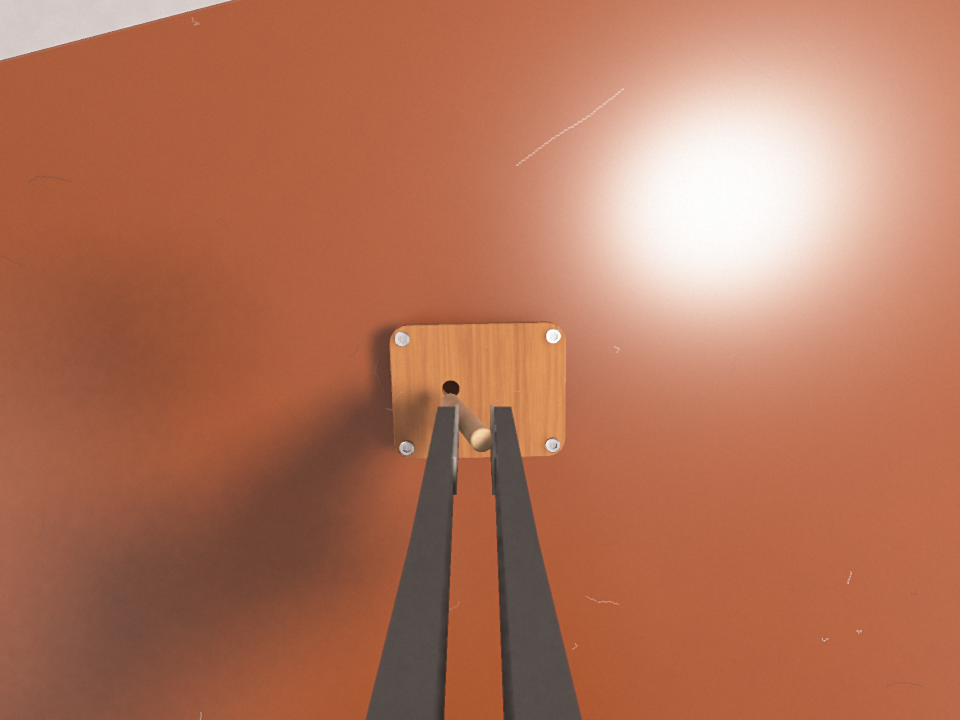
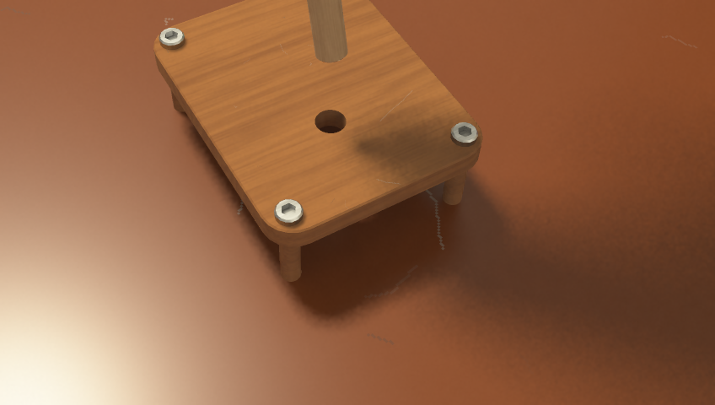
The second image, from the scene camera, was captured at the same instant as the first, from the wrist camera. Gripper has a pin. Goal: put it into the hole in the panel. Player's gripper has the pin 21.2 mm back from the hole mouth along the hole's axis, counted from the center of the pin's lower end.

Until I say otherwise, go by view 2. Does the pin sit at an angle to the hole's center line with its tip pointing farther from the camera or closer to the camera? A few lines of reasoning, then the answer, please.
Tip at x=331, y=54
10 mm back along its center line: x=326, y=14
If it were straight, that would be at x=332, y=20
The difference has a component of 6.3 px farther from the camera
At about 3.22 px/mm, that's 6.3 / 3.22 = 2.0 mm
Its back end leans asin(2.0 / 10) = 12° that way, so its tip points closer to the camera
Answer: Closer
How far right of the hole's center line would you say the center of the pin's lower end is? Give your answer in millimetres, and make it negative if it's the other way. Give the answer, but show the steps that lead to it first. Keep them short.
Tip at x=331, y=54, hole at x=330, y=121
Gap along the axis ≈ 21.2 mm
Pushed straight in, it lands at x=330, y=119
Its miss has a component of 0.2 px left
Scale that way ≈ 4.21 px/mm
Offset = 0.2 / 4.21 = 0.0 mm
Answer: 0.0
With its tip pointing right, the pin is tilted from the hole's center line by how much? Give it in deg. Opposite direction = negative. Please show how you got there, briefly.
Tip at x=331, y=54
10 mm back along its center line: x=326, y=14
If it were straight, that would be at x=332, y=20
The difference has a component of 6.5 px left
At about 4.73 px/mm, that's 6.5 / 4.73 = 1.4 mm
Its back end leans asin(1.4 / 10) = 8° that way, so its tip points right
Answer: 8
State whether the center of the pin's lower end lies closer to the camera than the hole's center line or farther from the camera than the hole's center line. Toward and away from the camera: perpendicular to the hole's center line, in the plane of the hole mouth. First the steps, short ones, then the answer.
View 2: tip at x=331, y=54, hole at x=330, y=121
View 1: tip at x=449, y=402, hole at x=450, y=388
Let g be the gap along the axis, d the offset away from view 2's camera, and s the offset to the right in view 2
s ≈ 0.0 mm
In view 2 it looks 14.6 mm out along the axis: 0.67 g + 0.75 d = 14.6
In view 1 it looks 0.6 mm across the axis (right is positive): 0.95 d - 0.32 s = 0.6
Solving: g = 21.1 mm, d = 0.6 mm
Answer: Farther
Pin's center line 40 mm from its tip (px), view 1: x=474, y=431
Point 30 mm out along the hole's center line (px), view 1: x=447, y=408
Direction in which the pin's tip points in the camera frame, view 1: [-0.25, -0.14, 0.96]
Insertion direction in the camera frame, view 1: [-0.01, -0.17, 0.98]
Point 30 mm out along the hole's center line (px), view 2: x=332, y=26
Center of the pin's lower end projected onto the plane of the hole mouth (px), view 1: x=452, y=389
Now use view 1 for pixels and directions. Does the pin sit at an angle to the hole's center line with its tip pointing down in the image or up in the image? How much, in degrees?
Down, 1 degree
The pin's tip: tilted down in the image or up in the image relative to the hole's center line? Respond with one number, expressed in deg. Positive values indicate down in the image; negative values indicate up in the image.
1
